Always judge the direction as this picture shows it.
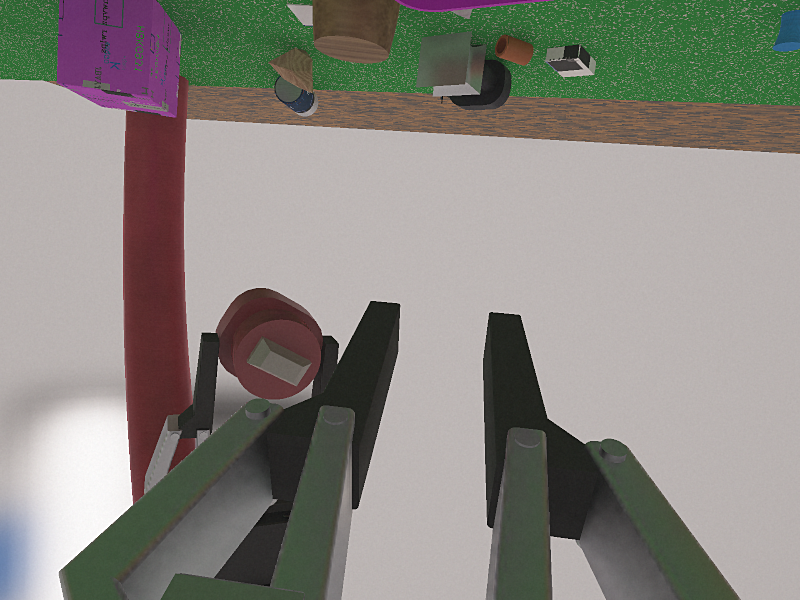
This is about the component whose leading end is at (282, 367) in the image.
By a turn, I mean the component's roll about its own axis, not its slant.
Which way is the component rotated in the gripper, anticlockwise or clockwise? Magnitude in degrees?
clockwise, 26°
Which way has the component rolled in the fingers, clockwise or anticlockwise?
clockwise
